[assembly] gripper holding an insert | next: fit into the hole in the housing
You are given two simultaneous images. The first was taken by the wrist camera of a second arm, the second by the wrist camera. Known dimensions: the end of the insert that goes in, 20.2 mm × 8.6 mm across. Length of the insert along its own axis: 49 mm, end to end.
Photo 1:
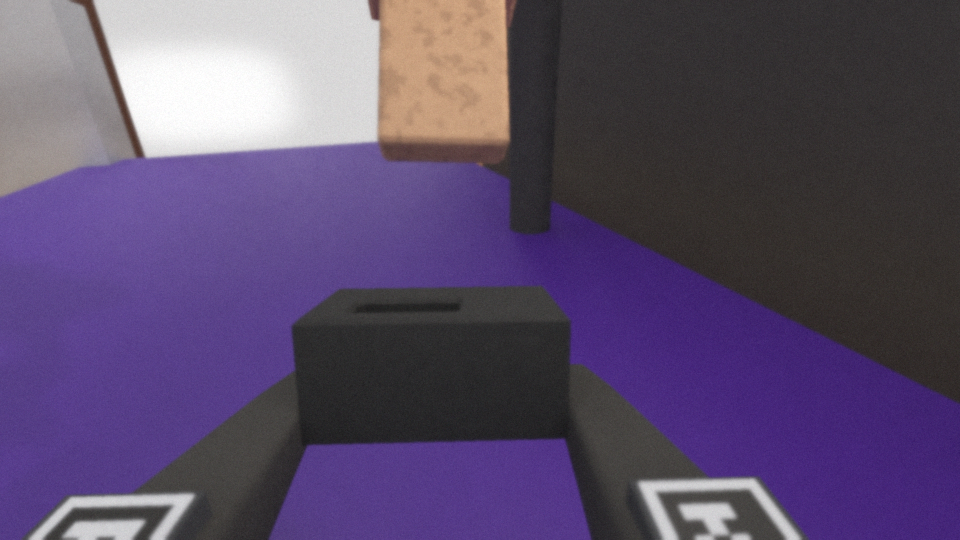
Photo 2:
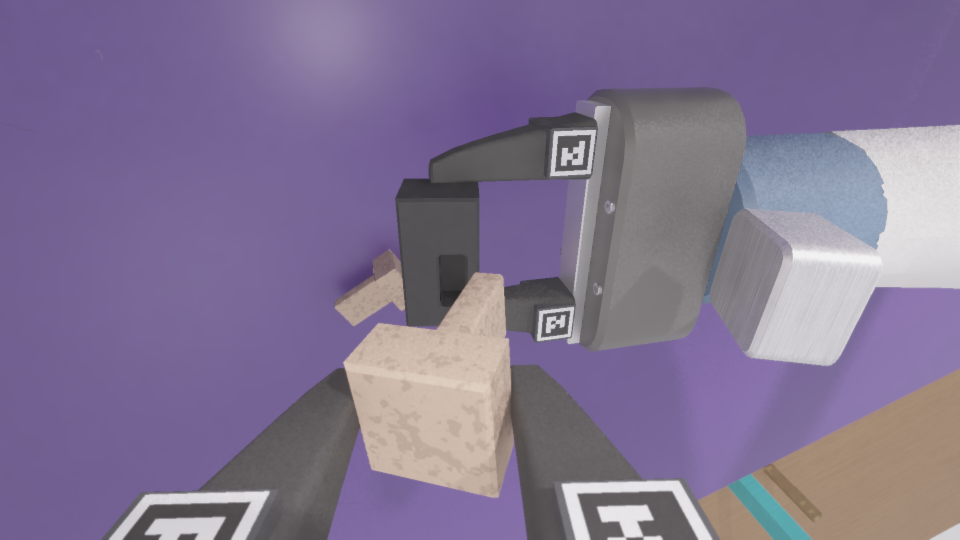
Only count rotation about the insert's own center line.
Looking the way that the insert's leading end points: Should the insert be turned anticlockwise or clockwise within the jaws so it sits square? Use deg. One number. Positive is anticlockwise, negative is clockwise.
-4.3
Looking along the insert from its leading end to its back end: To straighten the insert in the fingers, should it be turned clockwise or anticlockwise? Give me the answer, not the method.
anticlockwise
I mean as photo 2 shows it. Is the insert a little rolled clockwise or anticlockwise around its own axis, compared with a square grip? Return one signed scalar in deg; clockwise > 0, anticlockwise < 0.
-4.3
